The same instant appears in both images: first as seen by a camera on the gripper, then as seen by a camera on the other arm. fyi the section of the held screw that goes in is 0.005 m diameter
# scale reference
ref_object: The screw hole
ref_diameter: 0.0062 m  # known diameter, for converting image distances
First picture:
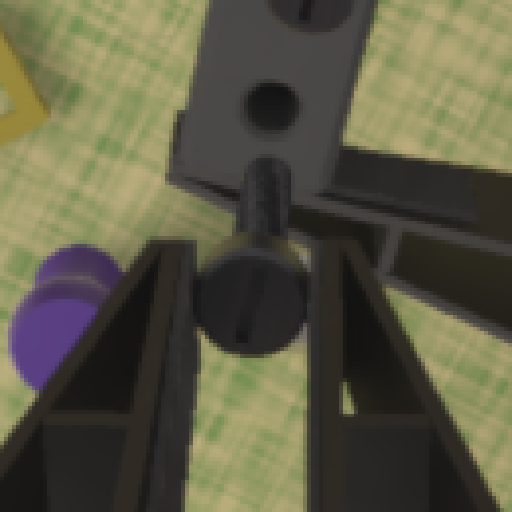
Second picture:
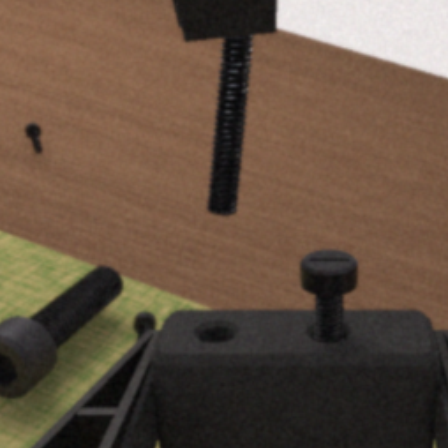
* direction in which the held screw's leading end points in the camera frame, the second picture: [-0.14, 0.93, 0.35]
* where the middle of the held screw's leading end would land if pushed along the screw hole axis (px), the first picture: [275, 92]

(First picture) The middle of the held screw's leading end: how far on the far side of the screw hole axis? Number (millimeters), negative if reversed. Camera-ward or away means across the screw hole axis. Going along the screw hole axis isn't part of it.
-2.1

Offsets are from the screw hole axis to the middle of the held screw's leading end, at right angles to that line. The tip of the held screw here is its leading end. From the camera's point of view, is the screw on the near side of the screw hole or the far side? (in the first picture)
The near side.
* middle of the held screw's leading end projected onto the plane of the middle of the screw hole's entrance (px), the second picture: [228, 330]
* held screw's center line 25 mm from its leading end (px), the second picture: [236, 52]
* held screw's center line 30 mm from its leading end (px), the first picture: [253, 287]
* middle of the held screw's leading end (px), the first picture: [268, 178]
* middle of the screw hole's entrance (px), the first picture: [272, 109]
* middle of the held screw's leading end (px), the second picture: [221, 210]
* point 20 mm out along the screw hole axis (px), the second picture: [209, 221]
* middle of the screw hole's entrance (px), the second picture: [216, 331]

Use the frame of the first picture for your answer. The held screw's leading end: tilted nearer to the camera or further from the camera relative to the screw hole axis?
further

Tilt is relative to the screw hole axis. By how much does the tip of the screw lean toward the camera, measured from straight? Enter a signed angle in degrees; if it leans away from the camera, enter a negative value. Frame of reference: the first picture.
-8.1°
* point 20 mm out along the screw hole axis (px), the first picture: [266, 188]
